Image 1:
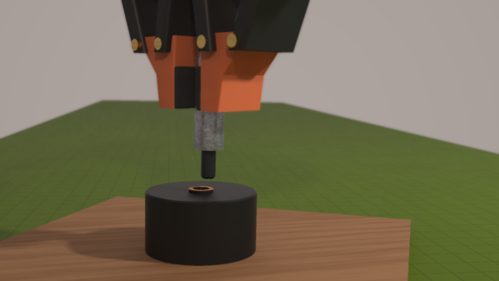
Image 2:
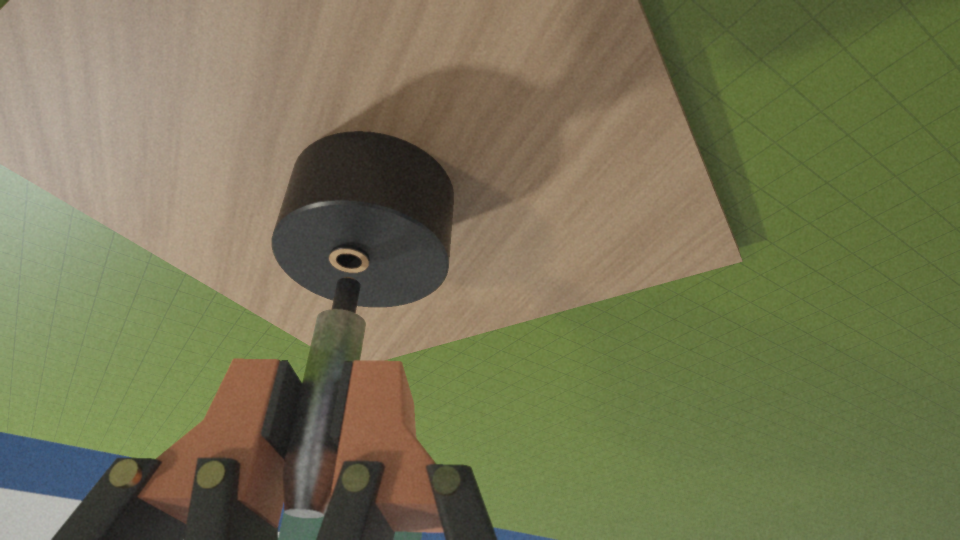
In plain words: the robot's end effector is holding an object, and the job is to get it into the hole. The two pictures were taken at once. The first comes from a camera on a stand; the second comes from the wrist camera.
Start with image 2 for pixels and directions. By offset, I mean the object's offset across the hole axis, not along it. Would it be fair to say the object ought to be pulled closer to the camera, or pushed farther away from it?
pulled

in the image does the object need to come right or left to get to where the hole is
left

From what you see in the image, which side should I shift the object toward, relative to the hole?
The left
